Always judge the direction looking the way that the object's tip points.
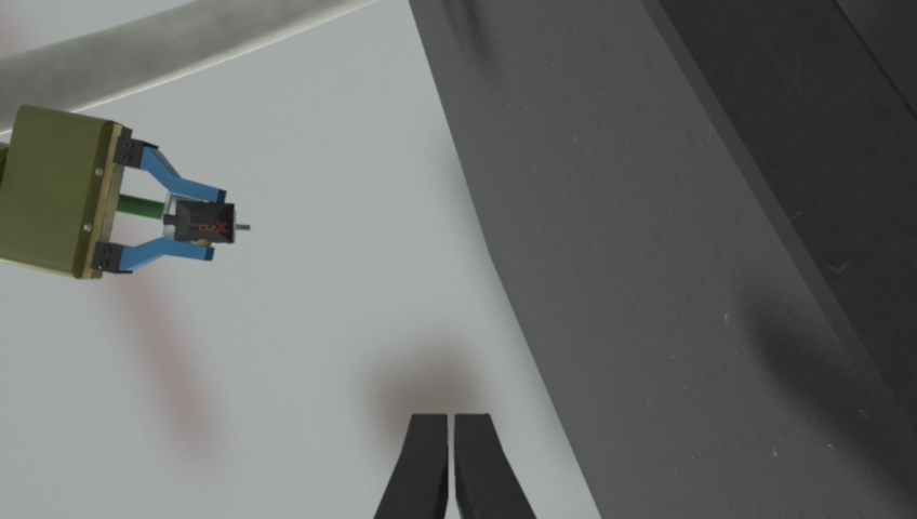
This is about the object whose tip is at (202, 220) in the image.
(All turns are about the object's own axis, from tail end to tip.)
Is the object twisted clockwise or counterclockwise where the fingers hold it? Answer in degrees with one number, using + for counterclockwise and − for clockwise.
-9.1

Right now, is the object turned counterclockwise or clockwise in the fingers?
Clockwise
